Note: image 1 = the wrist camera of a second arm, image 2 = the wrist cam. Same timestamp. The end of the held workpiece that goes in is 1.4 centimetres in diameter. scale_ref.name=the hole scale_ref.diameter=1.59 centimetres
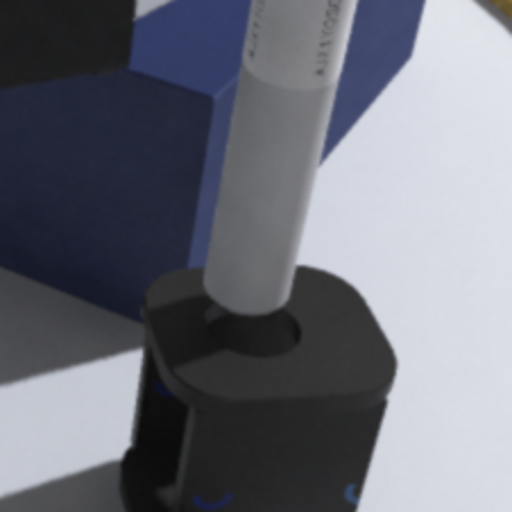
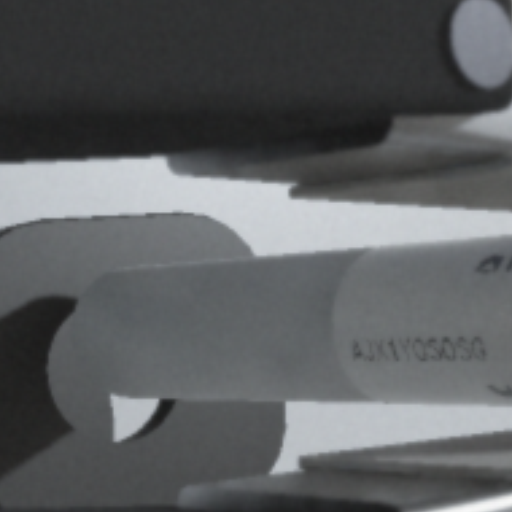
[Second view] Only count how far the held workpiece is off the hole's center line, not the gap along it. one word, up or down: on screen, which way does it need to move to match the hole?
down
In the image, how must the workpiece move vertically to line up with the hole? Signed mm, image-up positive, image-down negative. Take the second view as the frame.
-3.9 mm
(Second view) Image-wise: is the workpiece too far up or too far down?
Too far up
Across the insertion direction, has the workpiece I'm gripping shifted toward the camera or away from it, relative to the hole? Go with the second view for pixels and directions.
It has shifted toward the camera.
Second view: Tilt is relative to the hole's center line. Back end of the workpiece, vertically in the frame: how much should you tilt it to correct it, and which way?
4°, up
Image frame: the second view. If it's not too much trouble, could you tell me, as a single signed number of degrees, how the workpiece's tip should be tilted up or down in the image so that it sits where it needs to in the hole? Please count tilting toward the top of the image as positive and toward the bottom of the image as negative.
-4°
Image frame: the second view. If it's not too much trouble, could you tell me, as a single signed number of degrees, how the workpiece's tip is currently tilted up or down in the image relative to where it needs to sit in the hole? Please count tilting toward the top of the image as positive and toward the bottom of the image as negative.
+4°
